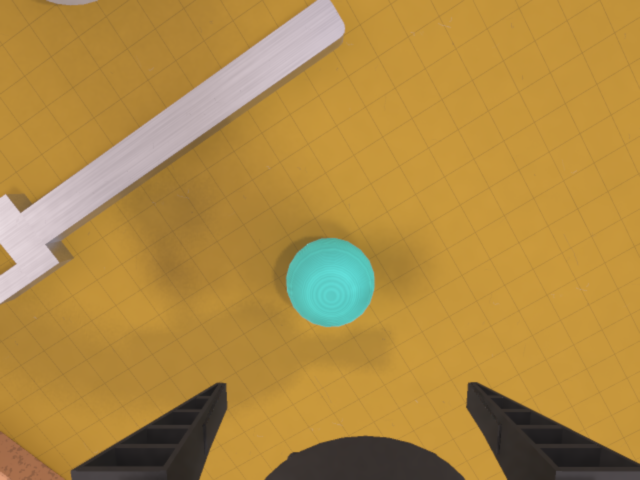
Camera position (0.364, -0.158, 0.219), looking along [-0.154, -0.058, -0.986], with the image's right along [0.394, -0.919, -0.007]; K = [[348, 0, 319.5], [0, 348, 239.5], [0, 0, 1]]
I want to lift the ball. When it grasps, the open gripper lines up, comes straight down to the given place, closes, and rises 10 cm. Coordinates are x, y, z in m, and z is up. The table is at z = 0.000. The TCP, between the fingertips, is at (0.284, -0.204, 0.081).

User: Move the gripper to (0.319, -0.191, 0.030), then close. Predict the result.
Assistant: It's held firmly, and lifts cleanly.
